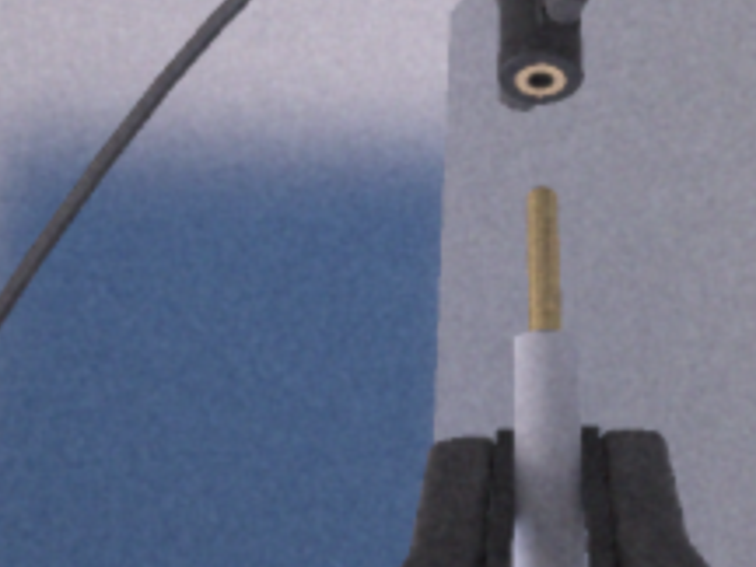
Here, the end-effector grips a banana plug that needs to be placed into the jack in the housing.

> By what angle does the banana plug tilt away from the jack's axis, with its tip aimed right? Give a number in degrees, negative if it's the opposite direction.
-1

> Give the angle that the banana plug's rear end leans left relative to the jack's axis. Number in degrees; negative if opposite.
-1

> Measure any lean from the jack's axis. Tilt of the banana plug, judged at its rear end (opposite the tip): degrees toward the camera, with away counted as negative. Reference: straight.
-7°

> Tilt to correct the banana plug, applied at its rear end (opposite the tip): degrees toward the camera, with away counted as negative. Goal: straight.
7°
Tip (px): [542, 190]
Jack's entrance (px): [540, 80]
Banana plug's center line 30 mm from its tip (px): [548, 457]
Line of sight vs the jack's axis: 53°
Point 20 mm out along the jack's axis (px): [541, 208]
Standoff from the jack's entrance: 1.74 cm
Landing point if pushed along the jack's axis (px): [541, 80]
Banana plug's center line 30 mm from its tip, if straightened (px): [544, 447]
